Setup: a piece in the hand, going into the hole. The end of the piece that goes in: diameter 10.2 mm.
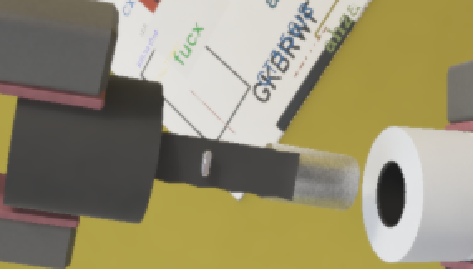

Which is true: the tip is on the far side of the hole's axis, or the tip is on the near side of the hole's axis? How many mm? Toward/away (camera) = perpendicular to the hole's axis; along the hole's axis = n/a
Far side, 2.4 mm
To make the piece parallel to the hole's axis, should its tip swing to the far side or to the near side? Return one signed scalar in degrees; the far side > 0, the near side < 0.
0
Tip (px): [348, 183]
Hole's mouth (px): [390, 194]
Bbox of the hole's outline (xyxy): [377, 163, 404, 225]
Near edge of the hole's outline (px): [404, 195]
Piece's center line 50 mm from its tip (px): [76, 141]
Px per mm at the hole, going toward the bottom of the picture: 5.4
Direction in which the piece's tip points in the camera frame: [0.95, 0.14, 0.28]
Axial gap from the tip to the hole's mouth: 7.5 mm
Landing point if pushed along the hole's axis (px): [384, 184]
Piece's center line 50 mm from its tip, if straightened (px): [73, 176]
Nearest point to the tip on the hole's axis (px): [353, 193]
